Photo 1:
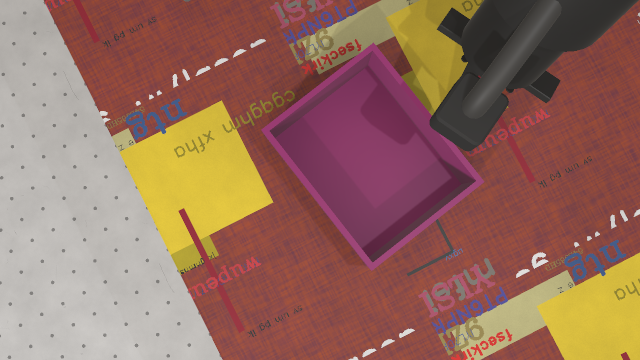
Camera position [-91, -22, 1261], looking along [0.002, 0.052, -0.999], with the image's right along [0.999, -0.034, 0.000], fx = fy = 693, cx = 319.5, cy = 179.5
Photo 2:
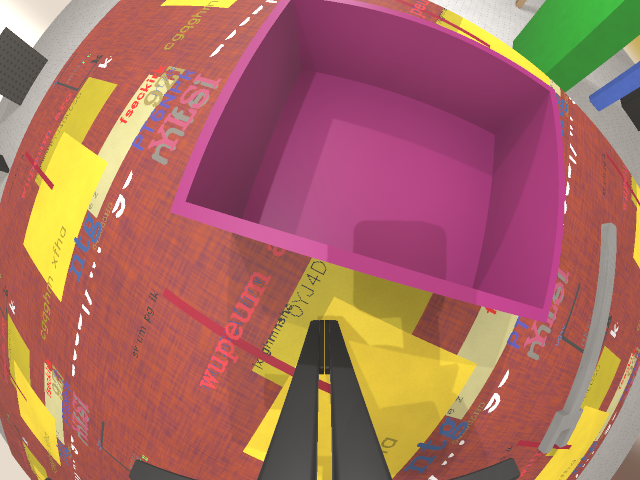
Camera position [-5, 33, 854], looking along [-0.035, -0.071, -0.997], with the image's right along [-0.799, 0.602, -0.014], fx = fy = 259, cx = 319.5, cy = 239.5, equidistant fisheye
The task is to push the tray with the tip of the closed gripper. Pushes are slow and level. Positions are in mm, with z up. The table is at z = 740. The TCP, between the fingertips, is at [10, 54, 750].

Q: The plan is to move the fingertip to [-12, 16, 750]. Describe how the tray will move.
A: It slides, and turns clockwise by about 10° (seen from above).

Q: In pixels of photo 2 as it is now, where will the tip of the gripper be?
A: [312, 214]

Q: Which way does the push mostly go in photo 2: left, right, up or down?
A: up

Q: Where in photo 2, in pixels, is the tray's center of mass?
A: [397, 154]

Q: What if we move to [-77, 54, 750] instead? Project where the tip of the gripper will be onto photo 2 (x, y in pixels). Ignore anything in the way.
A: [473, 200]
